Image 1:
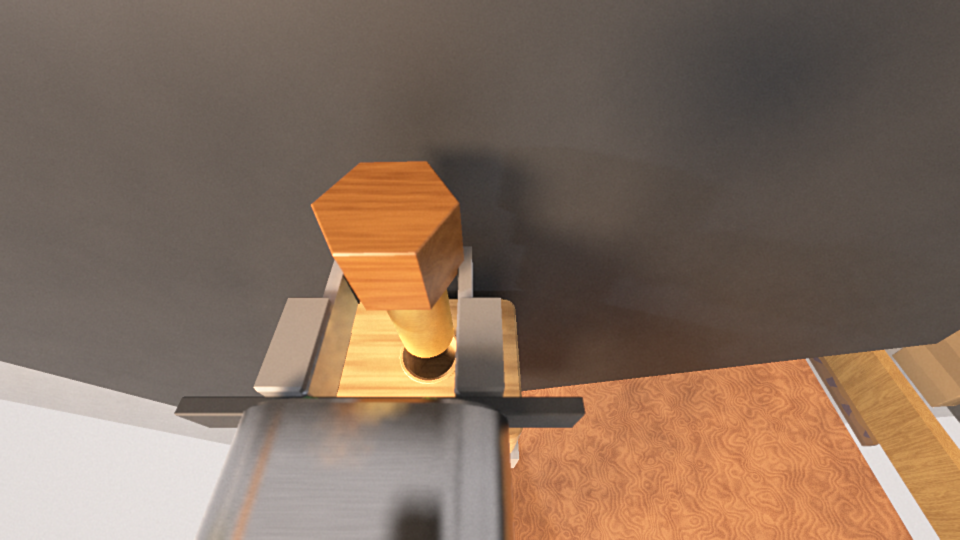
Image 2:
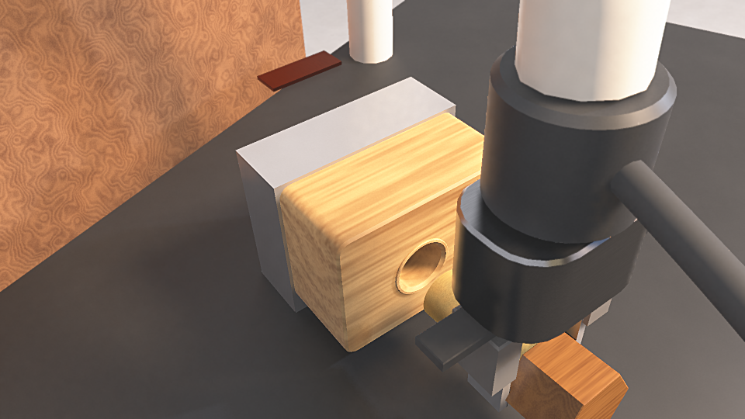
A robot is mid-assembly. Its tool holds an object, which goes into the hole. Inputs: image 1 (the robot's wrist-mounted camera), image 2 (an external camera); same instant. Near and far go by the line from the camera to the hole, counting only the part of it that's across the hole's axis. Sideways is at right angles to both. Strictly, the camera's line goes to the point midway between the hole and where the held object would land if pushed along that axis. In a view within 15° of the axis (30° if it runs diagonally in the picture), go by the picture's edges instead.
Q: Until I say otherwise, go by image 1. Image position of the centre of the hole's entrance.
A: (430, 352)
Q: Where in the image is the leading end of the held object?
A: (427, 332)
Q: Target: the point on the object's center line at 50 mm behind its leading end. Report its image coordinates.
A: (412, 287)
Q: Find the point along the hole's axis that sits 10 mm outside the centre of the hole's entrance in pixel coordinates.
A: (428, 346)
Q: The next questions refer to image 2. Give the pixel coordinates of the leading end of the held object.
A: (444, 292)
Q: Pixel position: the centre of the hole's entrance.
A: (423, 267)
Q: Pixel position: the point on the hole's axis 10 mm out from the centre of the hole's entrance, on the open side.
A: (434, 277)
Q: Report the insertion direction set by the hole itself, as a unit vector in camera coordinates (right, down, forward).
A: [-0.59, -0.52, 0.62]
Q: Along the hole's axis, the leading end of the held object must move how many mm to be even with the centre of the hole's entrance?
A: 18.8 mm
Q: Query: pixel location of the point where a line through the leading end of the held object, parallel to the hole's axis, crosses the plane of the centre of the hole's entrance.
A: (422, 272)
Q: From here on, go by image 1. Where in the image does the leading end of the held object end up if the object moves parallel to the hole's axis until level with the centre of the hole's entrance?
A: (431, 346)
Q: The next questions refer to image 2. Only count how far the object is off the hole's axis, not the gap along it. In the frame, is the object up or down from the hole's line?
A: It's down from the line in the frame.
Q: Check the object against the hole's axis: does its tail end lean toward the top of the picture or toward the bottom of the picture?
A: Up
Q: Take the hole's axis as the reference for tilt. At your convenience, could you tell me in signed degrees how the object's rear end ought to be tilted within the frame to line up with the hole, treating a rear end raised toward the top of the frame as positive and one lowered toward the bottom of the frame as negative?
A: -2.2°
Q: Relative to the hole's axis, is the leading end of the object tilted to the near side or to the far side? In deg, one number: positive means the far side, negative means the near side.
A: 1.7
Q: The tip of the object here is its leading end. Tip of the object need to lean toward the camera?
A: Yes
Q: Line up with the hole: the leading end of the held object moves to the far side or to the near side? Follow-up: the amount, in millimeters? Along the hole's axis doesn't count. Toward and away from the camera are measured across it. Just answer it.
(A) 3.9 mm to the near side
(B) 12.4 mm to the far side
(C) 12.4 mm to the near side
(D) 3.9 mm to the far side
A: A
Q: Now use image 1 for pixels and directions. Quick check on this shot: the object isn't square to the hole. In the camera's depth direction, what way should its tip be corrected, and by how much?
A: Toward the camera, 2.2°
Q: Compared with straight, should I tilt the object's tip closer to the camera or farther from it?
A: Closer to the camera.
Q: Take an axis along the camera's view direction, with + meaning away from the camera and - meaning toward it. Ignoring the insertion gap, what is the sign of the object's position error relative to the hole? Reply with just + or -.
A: +
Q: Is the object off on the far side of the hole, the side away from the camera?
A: Yes
